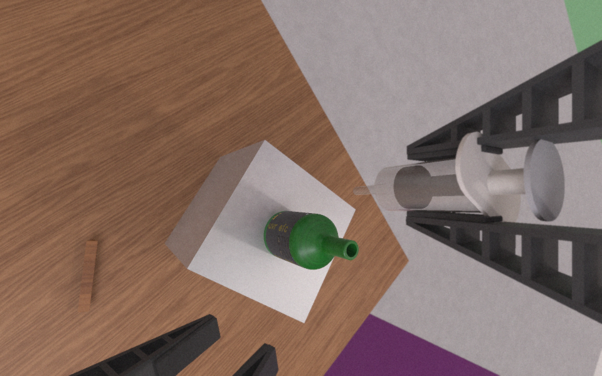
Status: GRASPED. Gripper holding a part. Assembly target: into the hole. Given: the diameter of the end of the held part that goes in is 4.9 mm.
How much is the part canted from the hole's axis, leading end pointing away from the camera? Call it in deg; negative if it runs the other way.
0
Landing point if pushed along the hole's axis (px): (347, 190)
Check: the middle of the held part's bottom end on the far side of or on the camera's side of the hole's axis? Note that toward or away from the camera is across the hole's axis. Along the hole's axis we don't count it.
Camera's side
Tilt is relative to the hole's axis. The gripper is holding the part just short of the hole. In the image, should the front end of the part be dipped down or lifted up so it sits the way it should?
up
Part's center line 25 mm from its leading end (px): (393, 188)
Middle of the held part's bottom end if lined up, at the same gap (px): (359, 252)
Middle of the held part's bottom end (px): (355, 190)
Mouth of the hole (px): (351, 250)
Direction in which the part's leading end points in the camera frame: [-0.53, 0.05, 0.85]
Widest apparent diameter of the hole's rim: 14 px
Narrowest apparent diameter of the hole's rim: 10 px
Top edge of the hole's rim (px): (352, 243)
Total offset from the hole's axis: 32.7 mm
